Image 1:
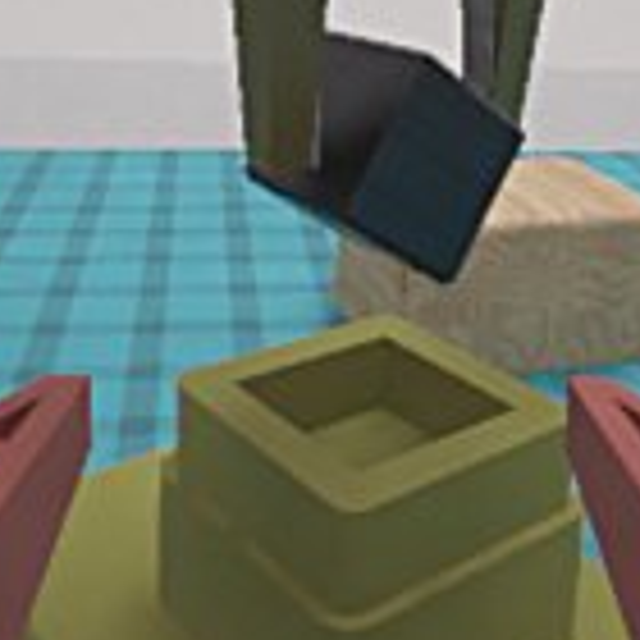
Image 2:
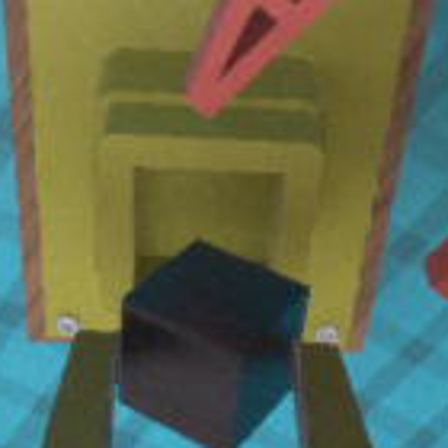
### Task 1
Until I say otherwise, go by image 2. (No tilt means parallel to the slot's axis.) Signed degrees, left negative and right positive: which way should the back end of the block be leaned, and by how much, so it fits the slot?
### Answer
+33.1°

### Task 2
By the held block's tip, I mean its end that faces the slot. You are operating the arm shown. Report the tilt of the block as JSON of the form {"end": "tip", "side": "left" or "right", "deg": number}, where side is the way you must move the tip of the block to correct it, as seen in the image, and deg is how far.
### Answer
{"end": "tip", "side": "left", "deg": 33.1}

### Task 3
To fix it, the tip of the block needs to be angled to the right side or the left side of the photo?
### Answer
It needs to be angled to the left side.

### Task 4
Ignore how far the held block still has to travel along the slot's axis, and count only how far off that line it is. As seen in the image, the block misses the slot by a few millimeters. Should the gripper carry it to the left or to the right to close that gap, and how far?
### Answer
To the left, 6.7 mm

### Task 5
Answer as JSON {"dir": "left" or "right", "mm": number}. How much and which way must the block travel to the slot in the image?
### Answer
{"dir": "left", "mm": 6.7}

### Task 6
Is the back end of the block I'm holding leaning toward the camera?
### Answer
Yes.

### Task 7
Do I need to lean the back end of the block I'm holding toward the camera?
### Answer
No.

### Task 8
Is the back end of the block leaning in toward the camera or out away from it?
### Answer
toward
